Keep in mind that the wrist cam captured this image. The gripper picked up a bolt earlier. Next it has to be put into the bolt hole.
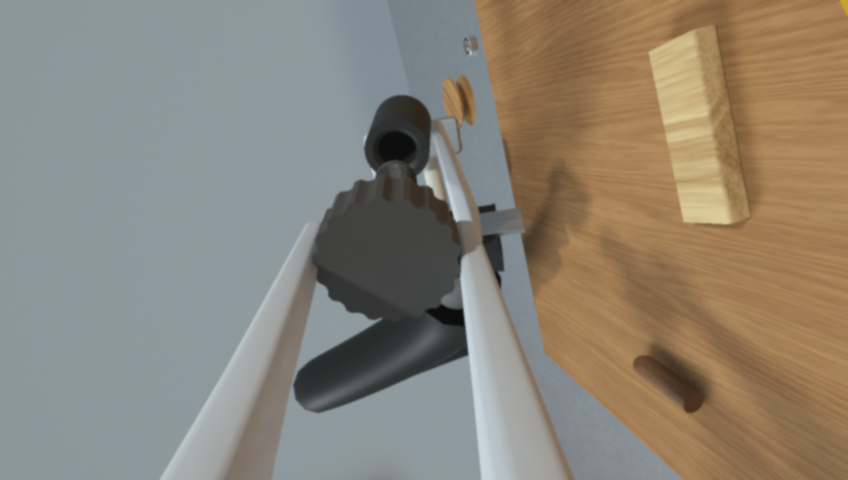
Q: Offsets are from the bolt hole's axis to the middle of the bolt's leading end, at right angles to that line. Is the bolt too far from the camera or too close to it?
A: Too close to the camera, by 0.9 mm.
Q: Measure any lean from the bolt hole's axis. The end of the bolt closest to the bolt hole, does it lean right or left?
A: It leans left.
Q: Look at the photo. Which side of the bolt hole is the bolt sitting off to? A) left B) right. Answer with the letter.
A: B
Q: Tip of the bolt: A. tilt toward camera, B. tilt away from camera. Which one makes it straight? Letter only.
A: A
